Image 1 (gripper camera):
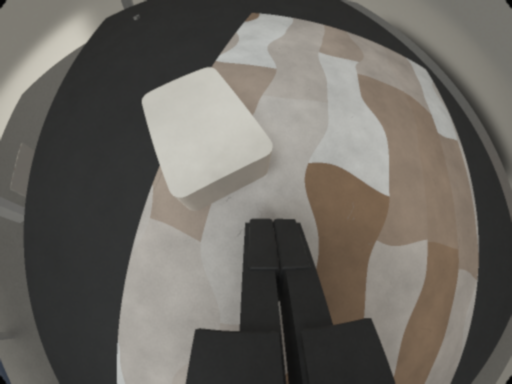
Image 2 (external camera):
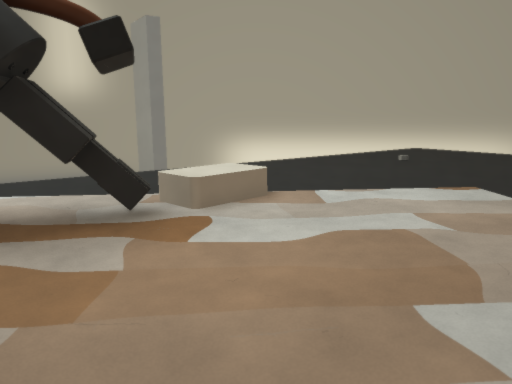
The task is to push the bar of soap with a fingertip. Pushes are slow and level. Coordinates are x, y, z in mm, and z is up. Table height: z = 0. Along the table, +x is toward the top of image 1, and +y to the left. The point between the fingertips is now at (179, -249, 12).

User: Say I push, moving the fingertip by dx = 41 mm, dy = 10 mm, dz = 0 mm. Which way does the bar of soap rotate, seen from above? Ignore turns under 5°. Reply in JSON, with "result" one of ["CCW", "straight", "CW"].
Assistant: {"result": "CCW"}

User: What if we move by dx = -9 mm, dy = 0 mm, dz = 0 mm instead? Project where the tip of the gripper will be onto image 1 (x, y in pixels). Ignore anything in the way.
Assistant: (271, 254)
